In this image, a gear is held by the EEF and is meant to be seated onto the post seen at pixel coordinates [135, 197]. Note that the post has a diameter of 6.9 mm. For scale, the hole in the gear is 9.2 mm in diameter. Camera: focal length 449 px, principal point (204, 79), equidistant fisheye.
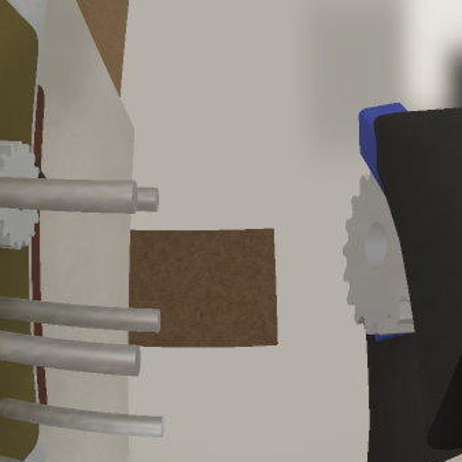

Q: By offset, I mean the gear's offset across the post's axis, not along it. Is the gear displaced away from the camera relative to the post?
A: No

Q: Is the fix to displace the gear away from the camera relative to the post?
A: Yes

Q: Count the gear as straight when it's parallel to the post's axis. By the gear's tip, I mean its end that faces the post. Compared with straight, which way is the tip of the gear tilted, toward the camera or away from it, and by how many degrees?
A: Toward the camera, 6°

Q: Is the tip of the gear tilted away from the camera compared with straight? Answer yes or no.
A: no

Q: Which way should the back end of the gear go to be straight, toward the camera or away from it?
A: Toward the camera, by 6°.

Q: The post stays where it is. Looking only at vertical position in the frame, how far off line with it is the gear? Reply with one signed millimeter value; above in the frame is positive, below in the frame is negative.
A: -11 mm

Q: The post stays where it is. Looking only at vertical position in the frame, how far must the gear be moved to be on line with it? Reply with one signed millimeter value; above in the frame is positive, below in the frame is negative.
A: +11 mm

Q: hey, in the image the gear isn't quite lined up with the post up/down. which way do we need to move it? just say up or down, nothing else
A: up

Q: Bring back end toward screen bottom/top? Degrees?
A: Toward screen top, 7°

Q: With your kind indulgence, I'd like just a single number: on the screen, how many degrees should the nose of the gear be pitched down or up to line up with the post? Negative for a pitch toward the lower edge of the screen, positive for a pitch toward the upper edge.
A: -7°

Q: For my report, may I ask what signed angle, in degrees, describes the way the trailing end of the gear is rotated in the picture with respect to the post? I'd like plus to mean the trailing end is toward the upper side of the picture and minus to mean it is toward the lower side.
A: -7°
